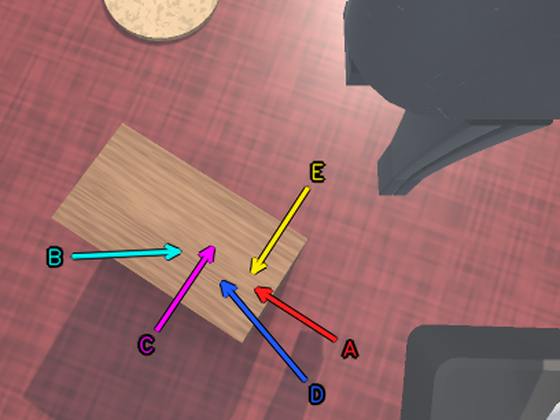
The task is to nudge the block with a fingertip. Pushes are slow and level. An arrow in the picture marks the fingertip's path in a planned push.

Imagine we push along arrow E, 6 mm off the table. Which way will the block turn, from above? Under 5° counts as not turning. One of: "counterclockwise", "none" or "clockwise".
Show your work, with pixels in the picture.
The push goes from (307, 188) to (253, 271).
In the picture, it goes mostly down.
The center of mass is at (192, 244). Projected to the push's height, it's at (200, 254).
The push's line passes right of the center of mass.
Pushing down, right of the center of mass, turns it clockwise.
Answer: clockwise
